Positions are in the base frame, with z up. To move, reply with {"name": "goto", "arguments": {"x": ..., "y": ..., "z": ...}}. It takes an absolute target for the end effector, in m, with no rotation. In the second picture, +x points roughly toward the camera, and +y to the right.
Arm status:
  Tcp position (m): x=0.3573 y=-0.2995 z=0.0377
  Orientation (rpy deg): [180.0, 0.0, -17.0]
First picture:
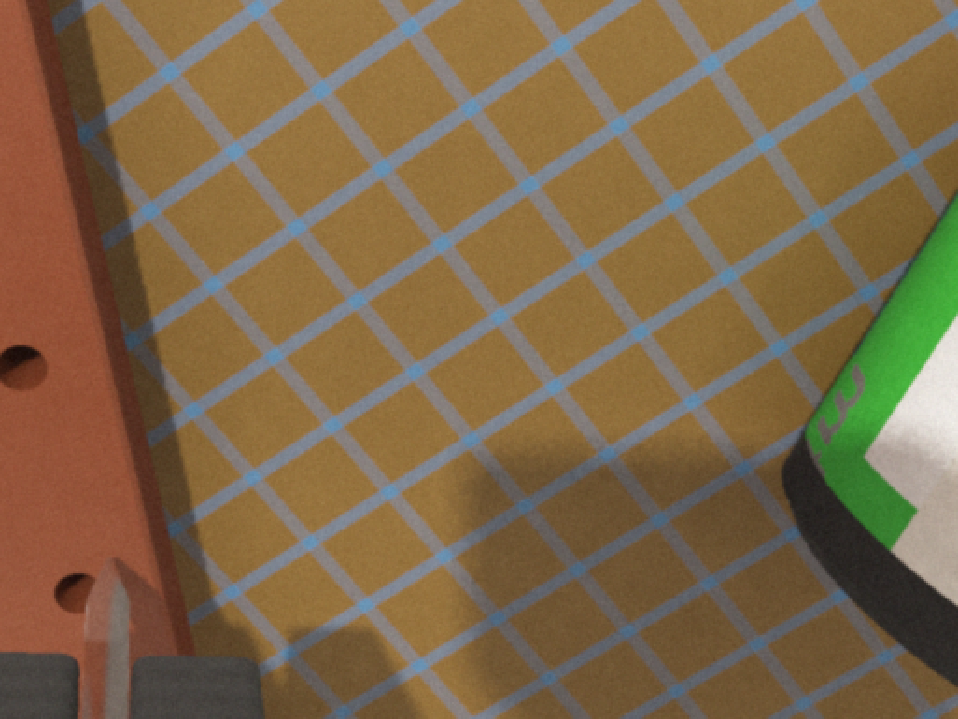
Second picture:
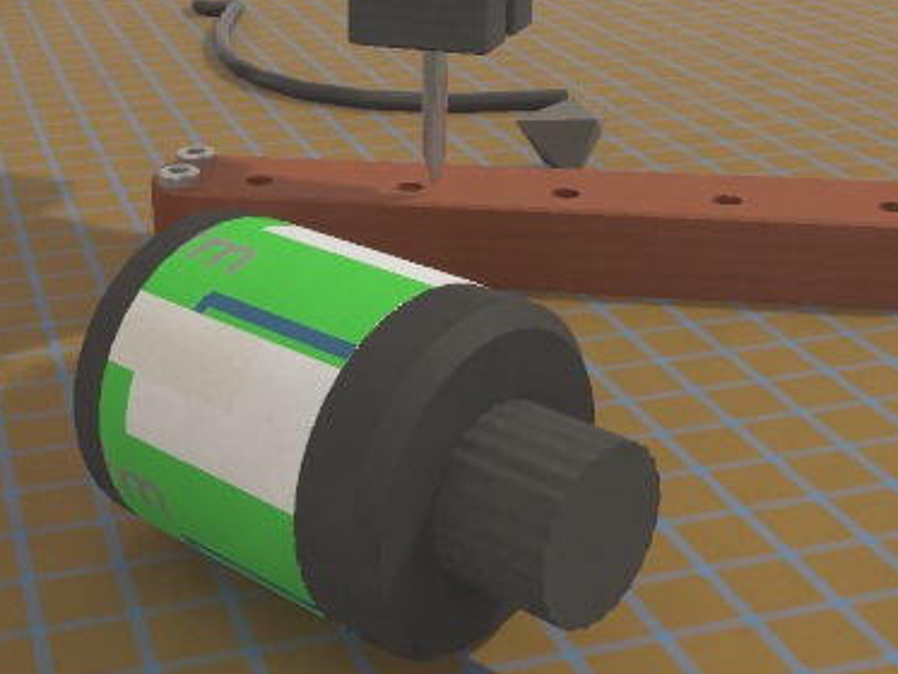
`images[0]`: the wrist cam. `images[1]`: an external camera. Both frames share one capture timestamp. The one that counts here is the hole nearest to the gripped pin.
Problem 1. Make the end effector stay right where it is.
{"name": "goto", "arguments": {"x": 0.3573, "y": -0.2995, "z": 0.0377}}
